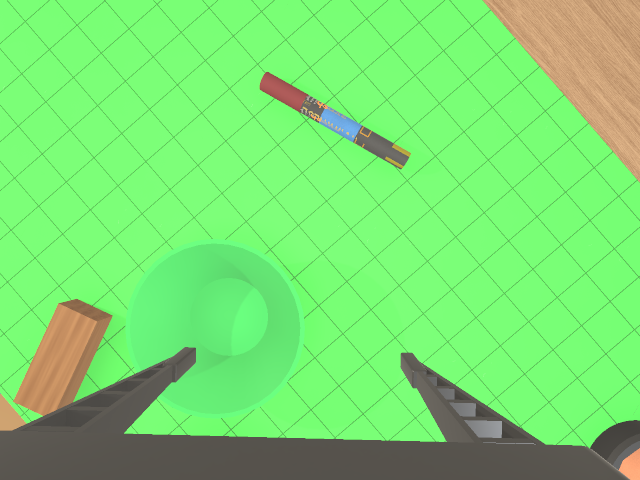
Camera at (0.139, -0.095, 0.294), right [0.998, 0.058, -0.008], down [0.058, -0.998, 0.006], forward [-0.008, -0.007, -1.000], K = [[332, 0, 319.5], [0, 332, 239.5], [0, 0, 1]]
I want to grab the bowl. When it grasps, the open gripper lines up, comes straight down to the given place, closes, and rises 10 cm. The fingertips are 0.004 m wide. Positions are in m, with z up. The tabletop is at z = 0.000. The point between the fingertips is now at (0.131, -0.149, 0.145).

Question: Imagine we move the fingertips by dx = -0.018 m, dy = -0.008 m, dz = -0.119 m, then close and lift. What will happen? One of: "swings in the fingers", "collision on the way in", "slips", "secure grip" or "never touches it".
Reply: swings in the fingers
